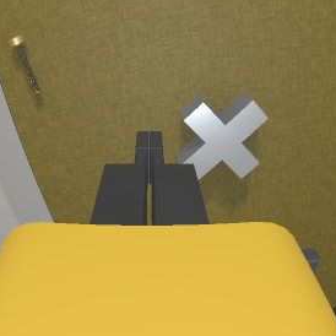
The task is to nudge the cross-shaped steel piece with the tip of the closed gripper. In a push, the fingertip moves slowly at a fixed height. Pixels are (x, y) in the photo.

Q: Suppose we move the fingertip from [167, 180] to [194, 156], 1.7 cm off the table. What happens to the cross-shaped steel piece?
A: It slides along with almost no turn.
